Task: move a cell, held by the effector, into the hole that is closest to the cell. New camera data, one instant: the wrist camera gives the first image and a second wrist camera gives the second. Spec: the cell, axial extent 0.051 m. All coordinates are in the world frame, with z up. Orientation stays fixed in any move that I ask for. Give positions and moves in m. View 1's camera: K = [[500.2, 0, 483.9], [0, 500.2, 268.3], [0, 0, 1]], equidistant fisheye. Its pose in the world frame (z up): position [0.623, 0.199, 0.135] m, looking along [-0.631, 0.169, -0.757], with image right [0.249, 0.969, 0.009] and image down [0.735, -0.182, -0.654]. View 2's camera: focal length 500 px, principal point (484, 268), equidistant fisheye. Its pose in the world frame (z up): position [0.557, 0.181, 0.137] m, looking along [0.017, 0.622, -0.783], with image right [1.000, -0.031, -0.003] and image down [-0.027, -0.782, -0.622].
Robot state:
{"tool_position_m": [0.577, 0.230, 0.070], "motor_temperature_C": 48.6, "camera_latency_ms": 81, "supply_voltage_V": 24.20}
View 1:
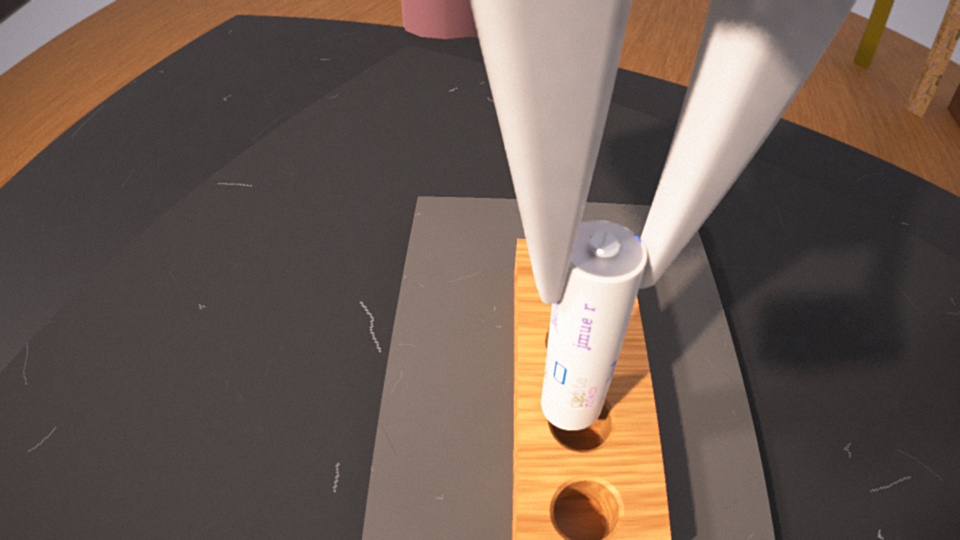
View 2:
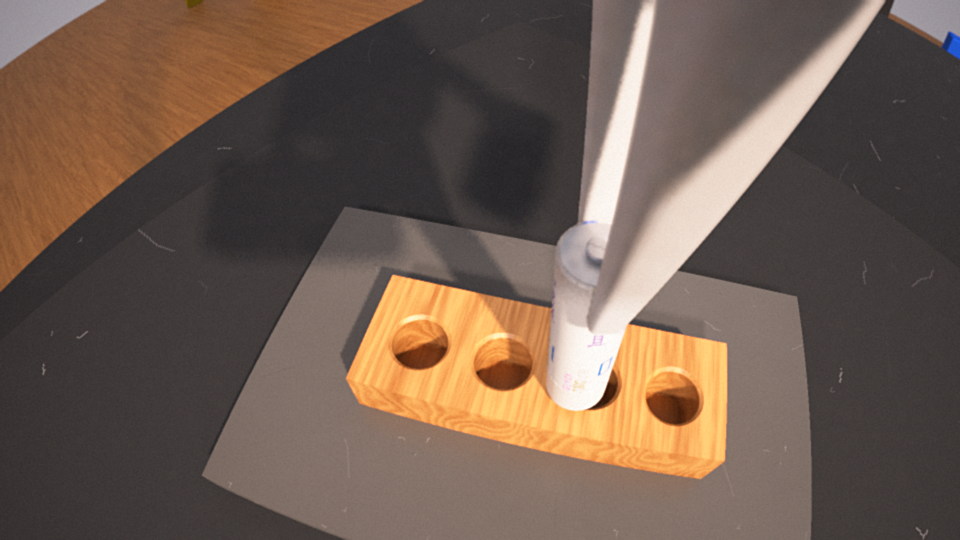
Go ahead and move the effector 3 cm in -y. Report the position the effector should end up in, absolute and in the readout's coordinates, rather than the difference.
[0.577, 0.200, 0.070]

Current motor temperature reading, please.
48.6 C

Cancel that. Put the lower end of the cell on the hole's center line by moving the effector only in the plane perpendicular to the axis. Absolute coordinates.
[0.581, 0.232, 0.070]
